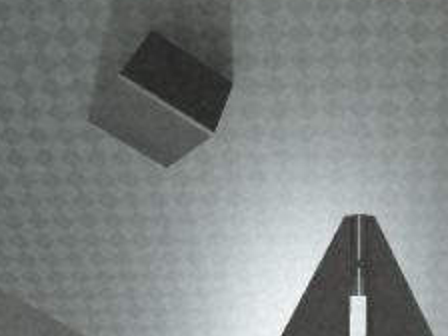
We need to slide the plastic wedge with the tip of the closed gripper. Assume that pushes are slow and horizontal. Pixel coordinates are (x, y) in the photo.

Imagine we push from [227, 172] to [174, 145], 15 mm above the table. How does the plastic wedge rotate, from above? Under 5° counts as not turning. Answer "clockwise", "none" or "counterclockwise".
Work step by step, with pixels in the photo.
In the photo, it goes mostly left.
The center of mass is at [161, 104].
The push's line passes below the center of mass.
Pushing left, below the center of mass, turns it clockwise.
Answer: clockwise
